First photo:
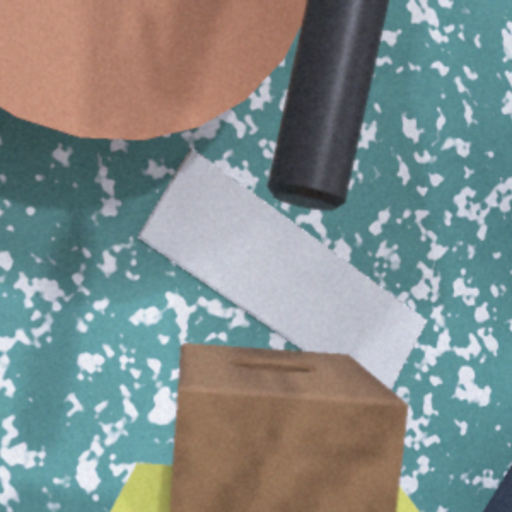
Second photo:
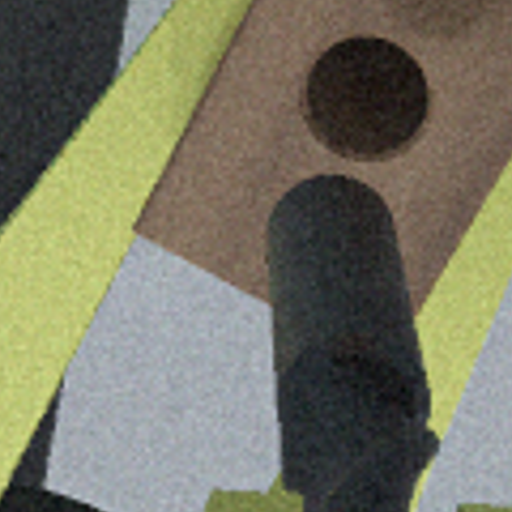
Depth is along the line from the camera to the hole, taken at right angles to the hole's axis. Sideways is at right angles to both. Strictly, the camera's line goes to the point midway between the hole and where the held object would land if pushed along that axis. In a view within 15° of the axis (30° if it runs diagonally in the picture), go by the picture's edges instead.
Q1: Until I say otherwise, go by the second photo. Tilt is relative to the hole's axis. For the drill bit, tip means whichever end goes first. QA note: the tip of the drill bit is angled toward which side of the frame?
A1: Left
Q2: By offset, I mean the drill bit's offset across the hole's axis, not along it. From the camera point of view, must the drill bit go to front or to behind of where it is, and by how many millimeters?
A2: To front, 4 mm
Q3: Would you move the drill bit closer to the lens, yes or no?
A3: Yes
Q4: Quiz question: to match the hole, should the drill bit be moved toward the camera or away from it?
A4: Toward it
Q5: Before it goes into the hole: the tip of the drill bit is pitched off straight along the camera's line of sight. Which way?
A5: Away from the lens
